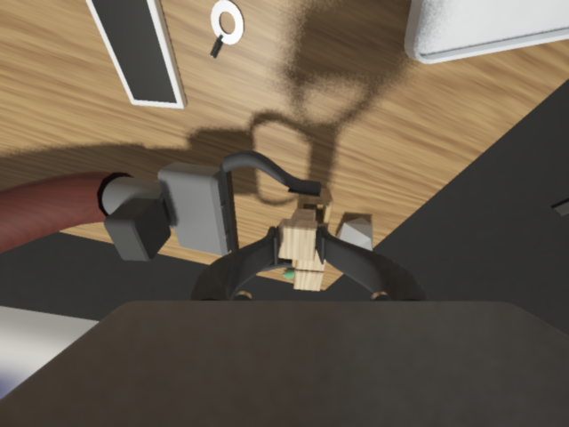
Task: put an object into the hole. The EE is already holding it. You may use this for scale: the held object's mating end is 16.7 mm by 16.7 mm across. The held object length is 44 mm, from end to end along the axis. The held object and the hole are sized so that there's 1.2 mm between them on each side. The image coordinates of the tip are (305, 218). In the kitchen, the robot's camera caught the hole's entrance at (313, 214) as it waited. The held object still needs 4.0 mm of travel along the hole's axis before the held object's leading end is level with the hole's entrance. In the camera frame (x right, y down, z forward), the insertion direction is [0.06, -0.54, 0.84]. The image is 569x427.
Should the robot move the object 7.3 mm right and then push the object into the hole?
Not yet. Swing the object's rear end 8 degrees right and 13 degrees away from the camera, pivoting on its tip. Twist it 5 degrees clockwise, as seen from its rear end. Then make that move, and slide it straight in.
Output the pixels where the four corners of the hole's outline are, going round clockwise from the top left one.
(303, 204), (326, 205), (323, 224), (301, 223)
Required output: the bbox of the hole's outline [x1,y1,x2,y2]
[301, 204, 326, 224]
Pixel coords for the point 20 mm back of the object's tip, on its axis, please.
(301, 228)
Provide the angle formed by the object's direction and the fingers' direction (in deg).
15
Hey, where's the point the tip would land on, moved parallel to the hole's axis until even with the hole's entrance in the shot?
(305, 215)
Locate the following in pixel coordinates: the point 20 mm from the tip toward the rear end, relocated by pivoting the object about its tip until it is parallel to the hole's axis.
(305, 233)
